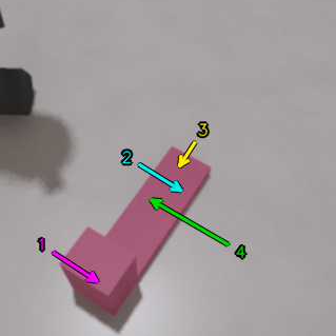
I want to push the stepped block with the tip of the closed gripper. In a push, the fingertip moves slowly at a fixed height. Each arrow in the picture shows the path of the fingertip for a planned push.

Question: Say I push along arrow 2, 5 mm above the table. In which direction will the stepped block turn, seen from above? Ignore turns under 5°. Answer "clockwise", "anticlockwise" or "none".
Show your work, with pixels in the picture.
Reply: The push goes from [139, 164] to [180, 190].
In the picture, it goes mostly right.
The center of mass is at [127, 243]. Projected to the push's height, it's at [127, 250].
The push's line passes above the center of mass.
Pushing right, above the center of mass, turns it clockwise.
Answer: clockwise
